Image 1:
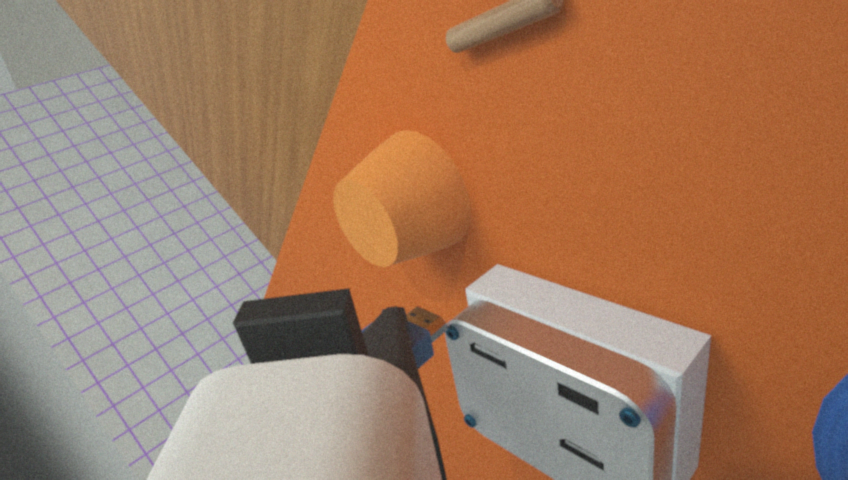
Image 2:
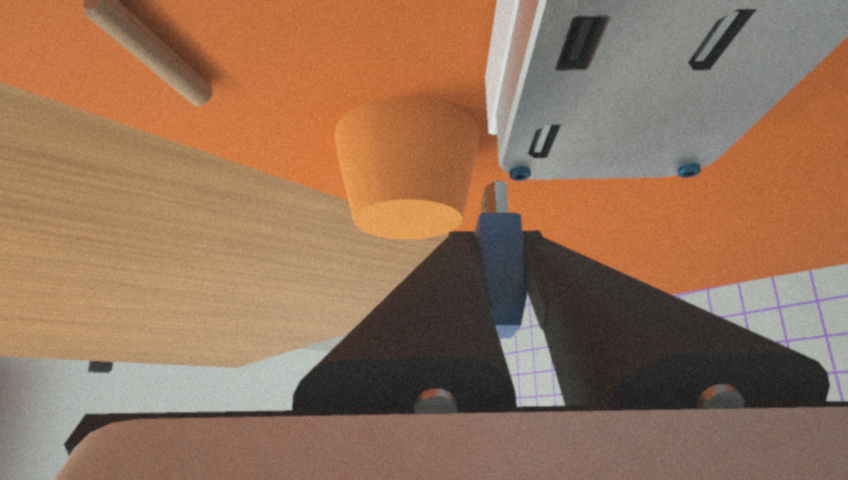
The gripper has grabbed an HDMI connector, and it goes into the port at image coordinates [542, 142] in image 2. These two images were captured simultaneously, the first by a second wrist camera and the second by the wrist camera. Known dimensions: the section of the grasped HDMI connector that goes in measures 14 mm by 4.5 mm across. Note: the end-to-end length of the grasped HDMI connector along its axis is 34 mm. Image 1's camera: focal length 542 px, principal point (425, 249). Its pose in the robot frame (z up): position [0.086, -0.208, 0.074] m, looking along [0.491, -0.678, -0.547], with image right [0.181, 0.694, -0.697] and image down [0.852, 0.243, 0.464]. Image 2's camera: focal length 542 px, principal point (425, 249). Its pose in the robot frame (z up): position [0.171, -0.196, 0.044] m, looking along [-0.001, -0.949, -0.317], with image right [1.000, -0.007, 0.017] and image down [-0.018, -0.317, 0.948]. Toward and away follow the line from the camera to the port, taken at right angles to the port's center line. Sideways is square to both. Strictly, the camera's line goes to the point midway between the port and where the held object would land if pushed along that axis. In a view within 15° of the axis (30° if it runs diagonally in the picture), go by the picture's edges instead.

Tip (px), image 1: (430, 316)
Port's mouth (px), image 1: (487, 354)
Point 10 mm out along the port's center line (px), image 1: (465, 373)
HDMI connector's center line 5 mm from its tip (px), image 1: (419, 324)
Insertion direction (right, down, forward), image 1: [0.70, -0.46, 0.55]
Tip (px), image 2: (492, 194)
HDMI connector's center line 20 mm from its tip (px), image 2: (496, 272)
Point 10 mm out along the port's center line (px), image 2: (546, 185)
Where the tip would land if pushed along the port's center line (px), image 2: (491, 182)
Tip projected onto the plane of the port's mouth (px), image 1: (437, 310)
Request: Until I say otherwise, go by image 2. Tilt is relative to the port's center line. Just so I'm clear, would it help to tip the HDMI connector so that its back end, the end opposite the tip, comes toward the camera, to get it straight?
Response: No
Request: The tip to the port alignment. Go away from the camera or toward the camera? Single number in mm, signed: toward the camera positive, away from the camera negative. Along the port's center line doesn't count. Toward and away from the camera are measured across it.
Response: 17.2
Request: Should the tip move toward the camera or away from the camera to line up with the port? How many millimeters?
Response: 17.2 mm toward
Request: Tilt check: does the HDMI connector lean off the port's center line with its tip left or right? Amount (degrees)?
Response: 0.1° right
